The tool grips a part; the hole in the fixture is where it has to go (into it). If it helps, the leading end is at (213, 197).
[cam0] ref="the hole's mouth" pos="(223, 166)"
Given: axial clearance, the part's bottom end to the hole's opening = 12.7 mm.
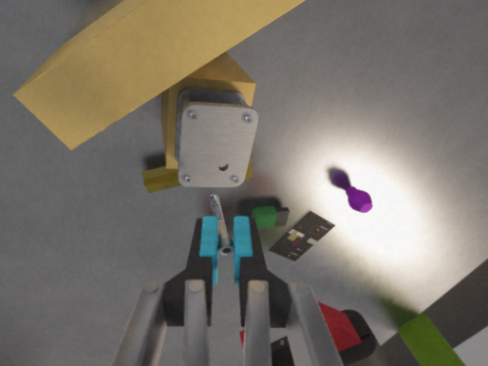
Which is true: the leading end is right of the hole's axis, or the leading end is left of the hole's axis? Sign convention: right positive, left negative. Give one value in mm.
-11

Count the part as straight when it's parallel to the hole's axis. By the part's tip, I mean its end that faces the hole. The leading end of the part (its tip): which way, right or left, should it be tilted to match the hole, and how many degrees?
Left, 2°

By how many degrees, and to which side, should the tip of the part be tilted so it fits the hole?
2° to the left

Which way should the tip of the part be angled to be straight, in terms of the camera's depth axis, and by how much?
Away from the camera, 3°

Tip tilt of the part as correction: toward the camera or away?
As correction, the tip should be tilted 3° away from the camera.

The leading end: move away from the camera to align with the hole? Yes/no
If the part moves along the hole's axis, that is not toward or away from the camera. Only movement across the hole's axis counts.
No

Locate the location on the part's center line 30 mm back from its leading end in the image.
(223, 238)

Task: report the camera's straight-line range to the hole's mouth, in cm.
16.5 cm

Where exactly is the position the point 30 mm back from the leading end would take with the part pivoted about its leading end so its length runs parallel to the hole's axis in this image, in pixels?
(225, 236)

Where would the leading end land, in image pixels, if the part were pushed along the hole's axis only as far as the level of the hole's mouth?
(209, 184)

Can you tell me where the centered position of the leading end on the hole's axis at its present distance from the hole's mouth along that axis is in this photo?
(228, 179)
